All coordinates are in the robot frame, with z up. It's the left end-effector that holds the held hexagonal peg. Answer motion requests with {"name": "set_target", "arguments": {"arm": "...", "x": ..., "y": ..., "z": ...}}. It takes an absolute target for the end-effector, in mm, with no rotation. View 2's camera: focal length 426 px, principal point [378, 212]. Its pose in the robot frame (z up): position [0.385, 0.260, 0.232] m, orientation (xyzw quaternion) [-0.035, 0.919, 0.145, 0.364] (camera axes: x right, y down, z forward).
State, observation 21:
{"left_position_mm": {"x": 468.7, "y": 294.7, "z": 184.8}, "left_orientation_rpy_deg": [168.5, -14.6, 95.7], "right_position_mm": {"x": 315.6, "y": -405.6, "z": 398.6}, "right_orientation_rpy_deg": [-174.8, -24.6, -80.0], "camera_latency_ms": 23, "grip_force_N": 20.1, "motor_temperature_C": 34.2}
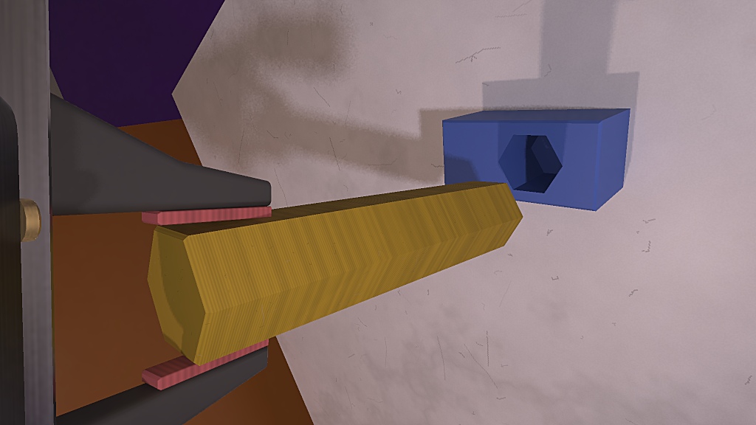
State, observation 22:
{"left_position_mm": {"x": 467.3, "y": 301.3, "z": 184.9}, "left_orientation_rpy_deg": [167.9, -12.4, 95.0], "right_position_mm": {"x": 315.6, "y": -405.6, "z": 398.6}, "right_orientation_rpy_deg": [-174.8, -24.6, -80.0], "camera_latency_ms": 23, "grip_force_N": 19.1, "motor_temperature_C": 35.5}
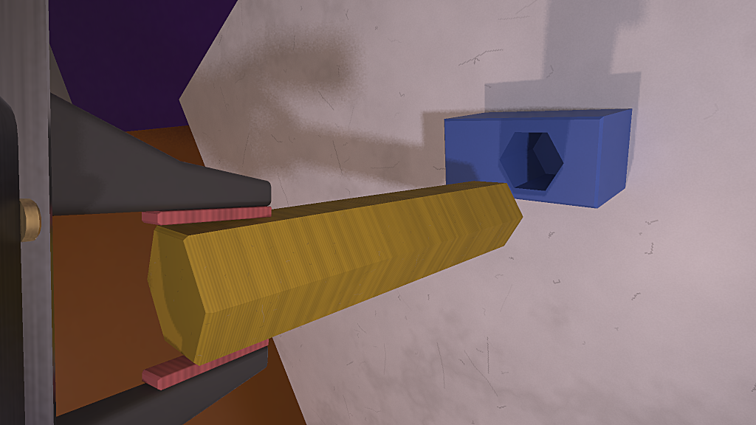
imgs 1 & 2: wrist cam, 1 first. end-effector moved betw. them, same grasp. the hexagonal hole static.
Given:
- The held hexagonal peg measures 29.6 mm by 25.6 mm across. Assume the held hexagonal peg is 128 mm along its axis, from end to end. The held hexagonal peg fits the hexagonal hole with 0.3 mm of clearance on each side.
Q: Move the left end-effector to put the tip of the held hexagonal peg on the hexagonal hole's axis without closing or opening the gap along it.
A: {"name": "set_target", "arguments": {"arm": "left", "x": 466.4, "y": 285.2, "z": 184.9}}
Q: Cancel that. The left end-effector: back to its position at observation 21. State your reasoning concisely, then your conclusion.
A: Now at {"x": 467.3, "y": 301.3, "z": 184.9}
Move by {"x": 1.4, "y": -6.6, "z": -0.1}
x: 467.3 + 1.4 = 468.7
y: 301.3 - 6.6 = 294.7
z: 184.9 - 0.1 = 184.8
So: {"name": "set_target", "arguments": {"arm": "left", "x": 468.7, "y": 294.7, "z": 184.8}}
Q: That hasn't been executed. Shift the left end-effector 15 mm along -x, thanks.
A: {"name": "set_target", "arguments": {"arm": "left", "x": 452.3, "y": 301.3, "z": 184.9}}
